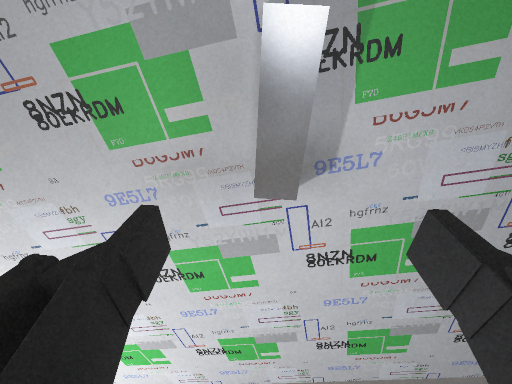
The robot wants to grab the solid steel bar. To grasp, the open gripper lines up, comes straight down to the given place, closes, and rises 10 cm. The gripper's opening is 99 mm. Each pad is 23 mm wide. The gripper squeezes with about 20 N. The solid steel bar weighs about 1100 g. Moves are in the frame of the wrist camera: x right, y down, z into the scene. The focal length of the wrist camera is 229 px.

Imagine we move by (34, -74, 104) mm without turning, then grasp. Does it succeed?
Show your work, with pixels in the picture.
Open fingertips: (252, 123) and (369, 124)
Their height above the table: 11 mm
Way in: clear.
The fingers overlap it by 11 mm from their tips.
Width at the pads: 42 mm
Once gripped, the pads press on it head-on.
Weight: about 1100 g
Center of mass: (282, 119), 4 mm horizontally from the middle of where it's gripped
The pads can hold that.
Answer: Yes

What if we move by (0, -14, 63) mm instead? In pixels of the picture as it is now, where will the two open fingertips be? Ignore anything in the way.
(202, 193) and (349, 195)

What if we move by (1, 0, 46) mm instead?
(197, 216) and (363, 219)

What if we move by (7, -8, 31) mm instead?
(200, 204) and (387, 207)

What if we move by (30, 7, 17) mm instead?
(243, 237) and (456, 241)
